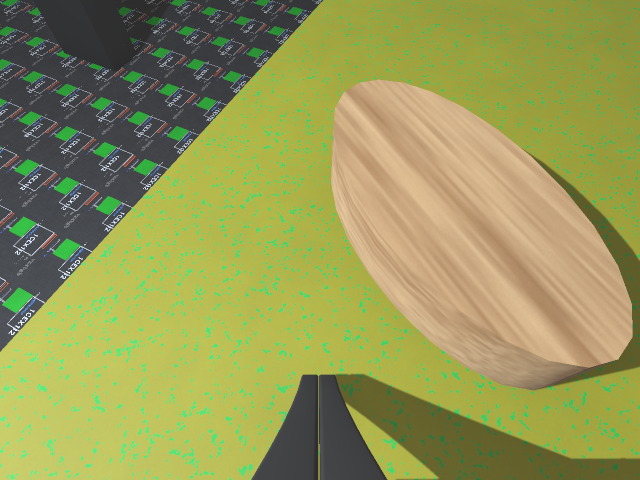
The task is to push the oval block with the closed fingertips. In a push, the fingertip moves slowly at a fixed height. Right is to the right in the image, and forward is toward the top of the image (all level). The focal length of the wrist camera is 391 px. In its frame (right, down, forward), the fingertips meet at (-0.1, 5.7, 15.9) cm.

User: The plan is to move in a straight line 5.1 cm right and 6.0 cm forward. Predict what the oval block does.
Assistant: It slides along with almost no turn.
